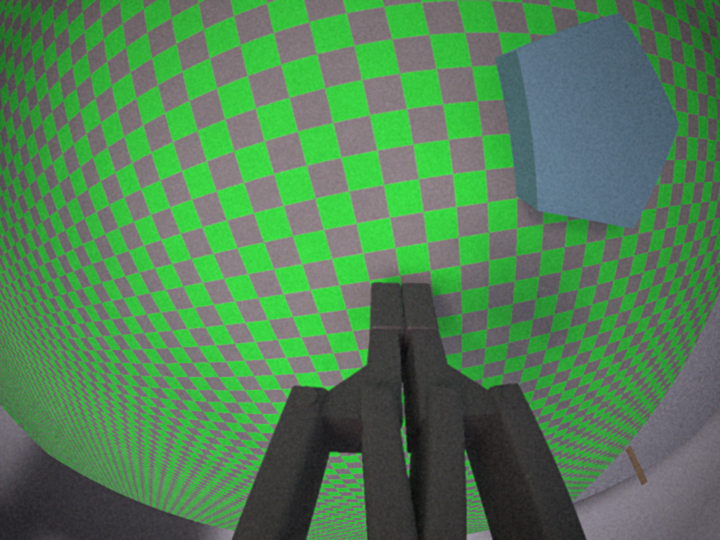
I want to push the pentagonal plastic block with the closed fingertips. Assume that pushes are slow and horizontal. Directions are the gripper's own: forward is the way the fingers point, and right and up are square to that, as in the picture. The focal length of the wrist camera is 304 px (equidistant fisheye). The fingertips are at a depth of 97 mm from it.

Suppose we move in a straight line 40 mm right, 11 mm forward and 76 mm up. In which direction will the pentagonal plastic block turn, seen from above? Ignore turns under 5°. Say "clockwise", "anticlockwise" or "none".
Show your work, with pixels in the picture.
The push goes from (397, 313) to (556, 78).
In the picture, it goes mostly up.
The center of mass is at (598, 123). Projected to the push's height, it's at (594, 122).
The push's line passes left of the center of mass.
Pushing up, left of the center of mass, turns it clockwise.
Answer: clockwise

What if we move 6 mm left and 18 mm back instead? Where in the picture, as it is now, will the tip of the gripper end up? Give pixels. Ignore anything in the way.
(380, 359)
